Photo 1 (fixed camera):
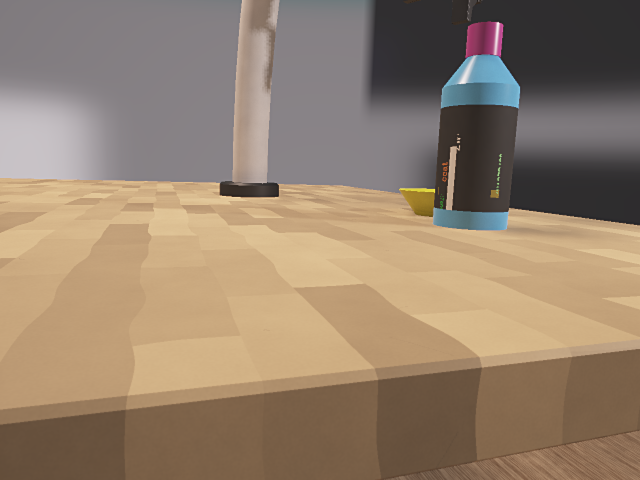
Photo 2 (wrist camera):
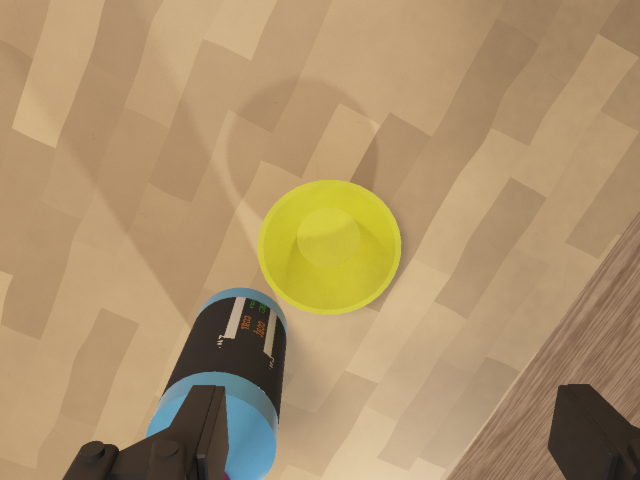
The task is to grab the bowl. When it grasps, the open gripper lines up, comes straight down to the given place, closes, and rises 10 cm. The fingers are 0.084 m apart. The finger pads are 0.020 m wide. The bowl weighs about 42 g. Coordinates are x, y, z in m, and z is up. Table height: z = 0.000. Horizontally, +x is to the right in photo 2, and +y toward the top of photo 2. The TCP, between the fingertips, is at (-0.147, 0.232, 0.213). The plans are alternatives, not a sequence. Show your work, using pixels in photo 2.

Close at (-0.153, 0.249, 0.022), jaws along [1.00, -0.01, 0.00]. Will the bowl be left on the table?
Open fingertips: (264, 182) and (406, 182)
Their height above the table: 0.022 m
Way in: clear.
The fingers overlap it by 0.005 m from their tips.
They meet a corner or a slope.
That's too steep for friction to hold.
Answer: Yes

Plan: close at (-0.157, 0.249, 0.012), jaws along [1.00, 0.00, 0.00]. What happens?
Open fingertips: (260, 179) and (399, 179)
Their height above the table: 0.012 m
Way in: clear.
The fingers overlap it by 0.014 m from their tips.
They meet a corner or a slope.
That's too steep for friction to hold.
Answer: It slips out as the fingers close.
